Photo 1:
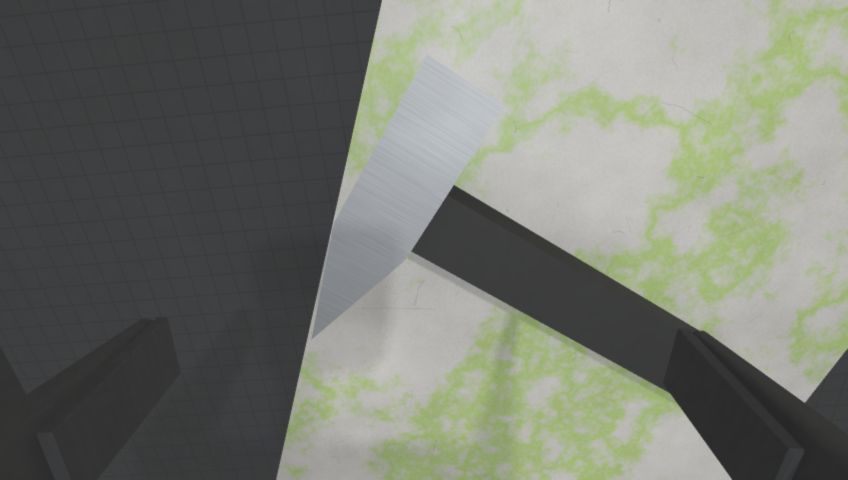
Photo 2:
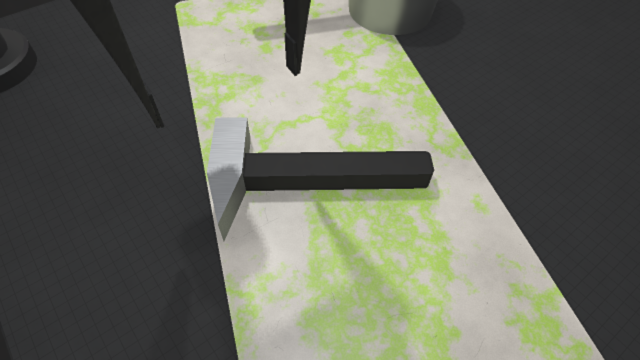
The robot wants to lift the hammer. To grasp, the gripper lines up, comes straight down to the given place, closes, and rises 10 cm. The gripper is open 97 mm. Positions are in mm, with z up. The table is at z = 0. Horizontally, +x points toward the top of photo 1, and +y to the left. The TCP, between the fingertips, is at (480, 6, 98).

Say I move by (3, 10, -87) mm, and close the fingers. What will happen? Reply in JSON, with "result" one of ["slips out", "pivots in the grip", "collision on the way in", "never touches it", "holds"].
{"result": "holds"}

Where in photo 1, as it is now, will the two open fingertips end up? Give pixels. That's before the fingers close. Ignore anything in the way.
(270, 200) and (528, 205)
